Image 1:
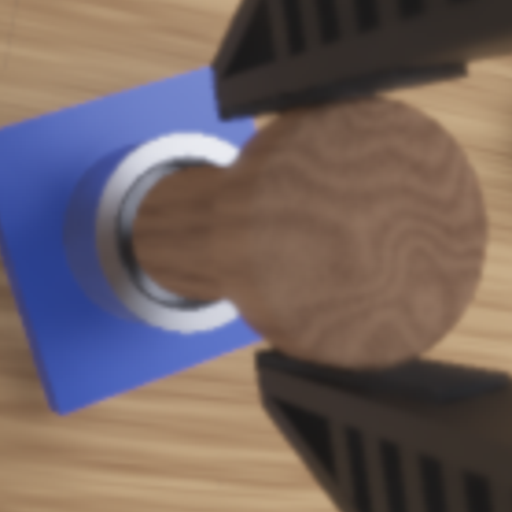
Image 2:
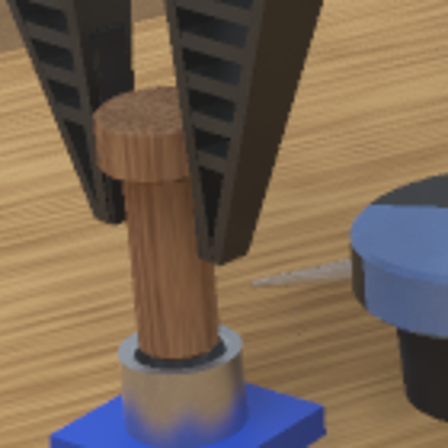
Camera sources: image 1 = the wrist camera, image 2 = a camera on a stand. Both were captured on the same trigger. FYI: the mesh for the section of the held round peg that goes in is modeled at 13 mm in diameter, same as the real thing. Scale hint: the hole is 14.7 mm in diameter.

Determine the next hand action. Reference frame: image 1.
It's lined up and straight, so push it straight in.
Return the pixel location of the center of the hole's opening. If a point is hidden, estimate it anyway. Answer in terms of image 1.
[189, 233]
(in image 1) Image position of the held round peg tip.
[190, 233]
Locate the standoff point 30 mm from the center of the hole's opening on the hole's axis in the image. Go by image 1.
[317, 233]
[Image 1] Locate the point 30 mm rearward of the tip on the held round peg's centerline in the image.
[318, 232]
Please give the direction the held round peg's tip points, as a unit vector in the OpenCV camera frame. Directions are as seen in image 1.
[-0.43, 0.00, 0.90]
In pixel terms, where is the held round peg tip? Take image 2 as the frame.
[179, 346]
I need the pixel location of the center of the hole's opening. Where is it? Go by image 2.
[179, 347]
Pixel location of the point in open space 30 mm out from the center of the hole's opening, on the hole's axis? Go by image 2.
[163, 171]
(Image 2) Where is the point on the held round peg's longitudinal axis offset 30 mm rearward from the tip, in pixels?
[164, 170]
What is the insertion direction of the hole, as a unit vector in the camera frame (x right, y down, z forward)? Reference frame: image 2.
[0.11, 0.86, 0.50]
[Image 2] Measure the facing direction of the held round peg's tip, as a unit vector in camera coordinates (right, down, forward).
[0.11, 0.86, 0.50]
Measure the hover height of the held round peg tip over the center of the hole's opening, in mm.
0.2 mm
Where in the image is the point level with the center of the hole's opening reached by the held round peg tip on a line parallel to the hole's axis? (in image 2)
[179, 347]
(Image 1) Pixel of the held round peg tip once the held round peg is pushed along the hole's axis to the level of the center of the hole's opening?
[189, 233]
